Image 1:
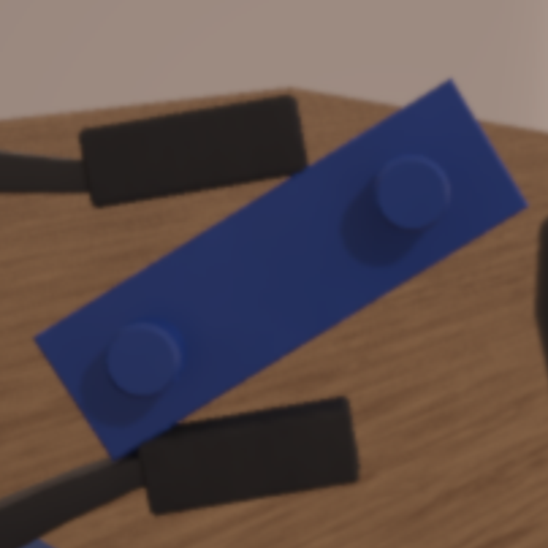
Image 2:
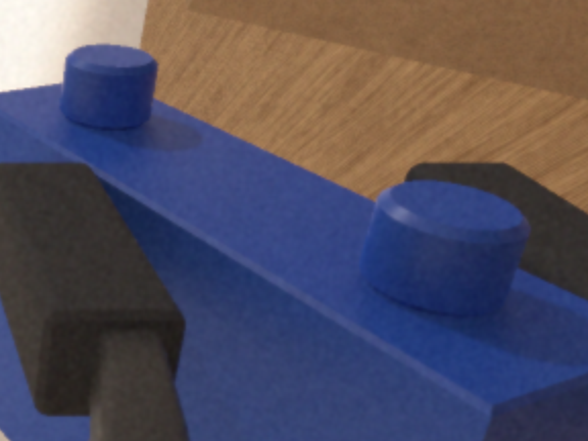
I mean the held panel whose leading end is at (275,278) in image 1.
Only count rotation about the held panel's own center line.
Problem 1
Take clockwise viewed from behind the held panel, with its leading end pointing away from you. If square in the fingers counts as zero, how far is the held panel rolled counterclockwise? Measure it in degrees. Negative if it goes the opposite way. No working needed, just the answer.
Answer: -22
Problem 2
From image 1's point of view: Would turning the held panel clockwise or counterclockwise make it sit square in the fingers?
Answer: clockwise
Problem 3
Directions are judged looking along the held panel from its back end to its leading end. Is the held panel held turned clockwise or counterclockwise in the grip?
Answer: clockwise
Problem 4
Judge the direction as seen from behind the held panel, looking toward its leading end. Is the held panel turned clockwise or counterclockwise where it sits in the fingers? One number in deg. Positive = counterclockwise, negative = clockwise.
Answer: -22
